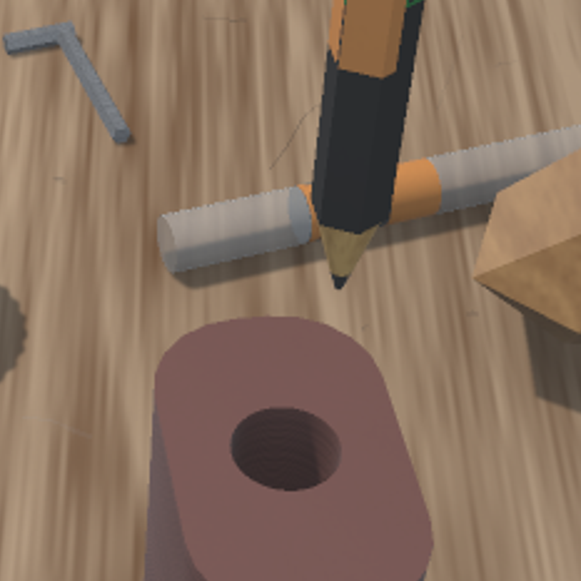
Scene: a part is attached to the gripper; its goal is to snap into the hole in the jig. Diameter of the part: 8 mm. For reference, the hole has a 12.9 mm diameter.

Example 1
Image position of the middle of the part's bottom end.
(338, 287)
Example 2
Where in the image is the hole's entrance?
(285, 448)
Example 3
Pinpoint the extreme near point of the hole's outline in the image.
(279, 489)
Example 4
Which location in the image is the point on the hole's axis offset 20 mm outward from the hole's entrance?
(304, 323)
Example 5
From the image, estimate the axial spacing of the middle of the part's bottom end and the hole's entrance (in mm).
27 mm
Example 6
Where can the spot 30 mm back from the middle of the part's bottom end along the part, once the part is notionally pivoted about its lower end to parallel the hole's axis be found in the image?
(380, 35)
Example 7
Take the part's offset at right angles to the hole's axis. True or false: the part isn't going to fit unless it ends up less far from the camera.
False
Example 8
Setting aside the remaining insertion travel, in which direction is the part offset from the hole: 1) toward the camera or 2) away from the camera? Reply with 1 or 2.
1
